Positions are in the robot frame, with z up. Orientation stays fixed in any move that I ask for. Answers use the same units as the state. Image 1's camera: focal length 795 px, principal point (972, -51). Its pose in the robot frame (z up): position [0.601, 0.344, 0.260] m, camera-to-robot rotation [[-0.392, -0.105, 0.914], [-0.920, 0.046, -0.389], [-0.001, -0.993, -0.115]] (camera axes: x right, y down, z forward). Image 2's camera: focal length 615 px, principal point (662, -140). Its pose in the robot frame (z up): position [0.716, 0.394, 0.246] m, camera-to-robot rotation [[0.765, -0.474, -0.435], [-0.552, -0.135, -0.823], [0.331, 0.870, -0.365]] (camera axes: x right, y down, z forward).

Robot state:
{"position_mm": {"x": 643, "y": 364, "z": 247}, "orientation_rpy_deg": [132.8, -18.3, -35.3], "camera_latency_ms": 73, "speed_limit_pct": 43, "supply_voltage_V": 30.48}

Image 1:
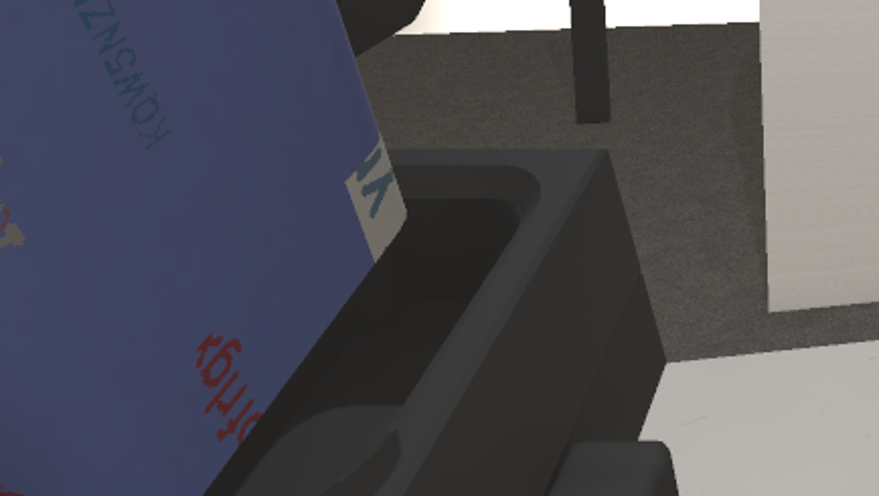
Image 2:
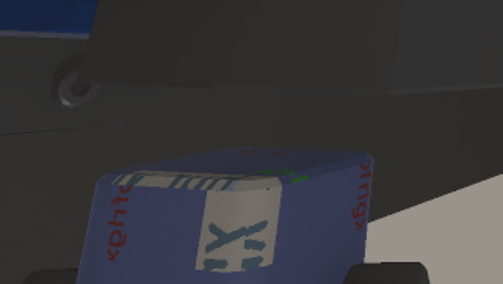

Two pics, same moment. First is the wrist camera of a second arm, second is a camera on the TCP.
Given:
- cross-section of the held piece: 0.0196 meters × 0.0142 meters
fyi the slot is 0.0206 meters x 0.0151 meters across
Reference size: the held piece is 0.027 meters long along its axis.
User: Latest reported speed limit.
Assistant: 43%
